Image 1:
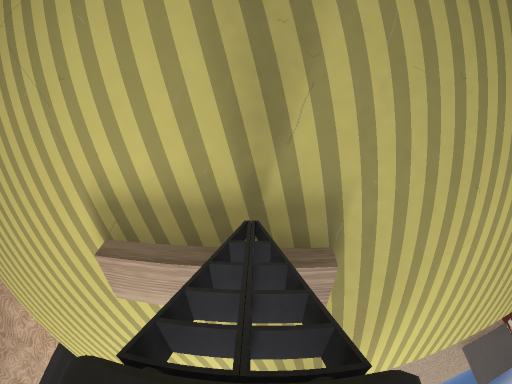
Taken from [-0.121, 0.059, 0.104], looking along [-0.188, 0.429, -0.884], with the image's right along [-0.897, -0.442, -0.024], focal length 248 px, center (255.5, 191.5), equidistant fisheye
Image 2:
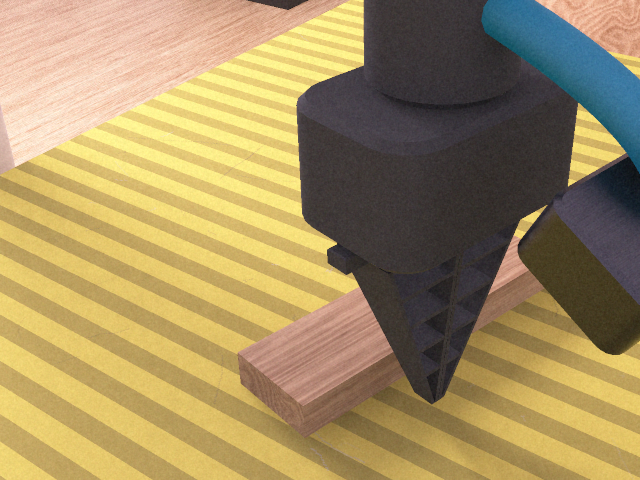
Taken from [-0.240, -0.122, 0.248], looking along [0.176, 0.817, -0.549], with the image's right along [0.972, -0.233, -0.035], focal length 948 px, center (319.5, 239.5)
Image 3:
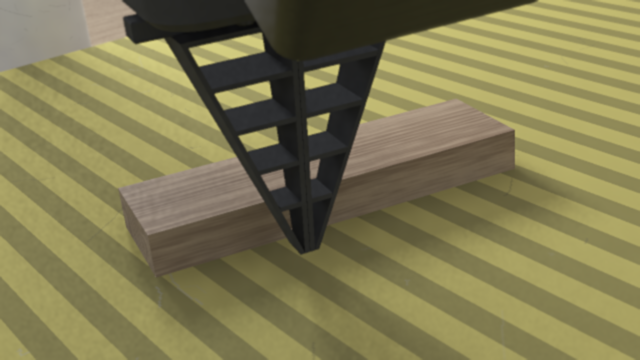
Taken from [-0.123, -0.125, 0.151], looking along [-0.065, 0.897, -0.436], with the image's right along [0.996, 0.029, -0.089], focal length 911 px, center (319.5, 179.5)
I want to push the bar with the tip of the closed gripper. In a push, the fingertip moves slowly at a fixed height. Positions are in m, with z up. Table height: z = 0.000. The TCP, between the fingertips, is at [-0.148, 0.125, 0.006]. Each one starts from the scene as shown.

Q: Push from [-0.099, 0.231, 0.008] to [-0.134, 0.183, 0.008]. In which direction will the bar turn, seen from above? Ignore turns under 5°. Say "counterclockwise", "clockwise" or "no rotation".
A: clockwise

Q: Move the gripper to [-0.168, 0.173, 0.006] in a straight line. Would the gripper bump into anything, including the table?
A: Yes.

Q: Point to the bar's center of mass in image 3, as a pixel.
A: [322, 178]

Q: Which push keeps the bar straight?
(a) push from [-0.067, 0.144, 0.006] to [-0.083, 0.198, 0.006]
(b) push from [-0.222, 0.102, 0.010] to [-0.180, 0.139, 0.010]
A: (b)

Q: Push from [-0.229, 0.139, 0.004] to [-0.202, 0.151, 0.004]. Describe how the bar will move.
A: It slides along with almost no turn.

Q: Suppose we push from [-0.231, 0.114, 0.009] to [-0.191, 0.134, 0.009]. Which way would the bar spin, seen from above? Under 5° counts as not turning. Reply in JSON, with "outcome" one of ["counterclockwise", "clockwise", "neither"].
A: {"outcome": "neither"}

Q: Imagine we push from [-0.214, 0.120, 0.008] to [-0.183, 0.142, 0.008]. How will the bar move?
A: It slides along with almost no turn.
